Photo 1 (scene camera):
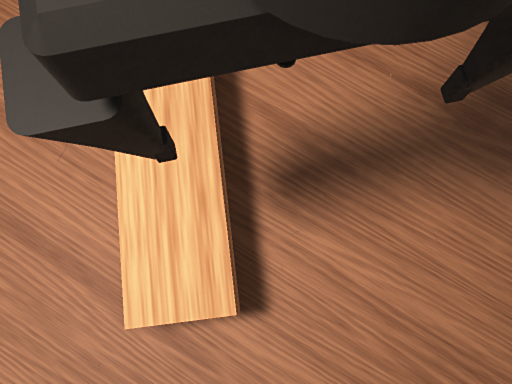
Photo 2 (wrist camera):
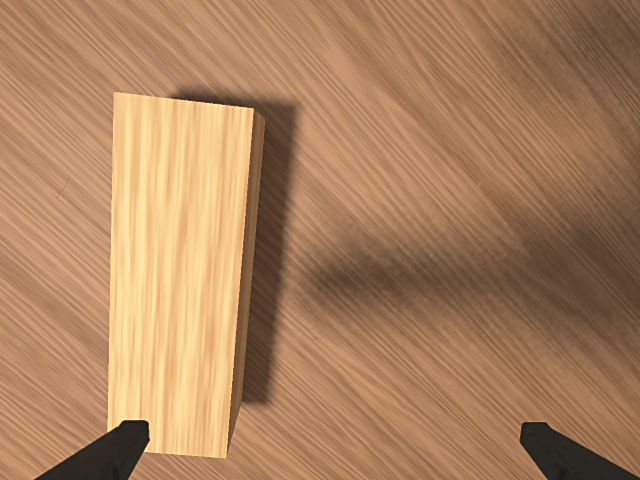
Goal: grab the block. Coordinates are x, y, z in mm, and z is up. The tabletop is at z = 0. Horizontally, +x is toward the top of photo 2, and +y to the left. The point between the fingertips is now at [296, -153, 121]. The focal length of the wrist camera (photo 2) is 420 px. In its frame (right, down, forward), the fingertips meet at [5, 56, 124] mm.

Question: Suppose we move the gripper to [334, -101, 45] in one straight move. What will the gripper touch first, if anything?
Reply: Nothing

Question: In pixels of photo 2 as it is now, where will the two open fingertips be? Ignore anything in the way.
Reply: [88, 250] and [331, 254]

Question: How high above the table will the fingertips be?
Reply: 45 mm

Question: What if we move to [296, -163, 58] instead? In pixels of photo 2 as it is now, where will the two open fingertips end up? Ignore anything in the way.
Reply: [227, 339] and [473, 341]

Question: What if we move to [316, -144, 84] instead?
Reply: [158, 319] and [452, 323]
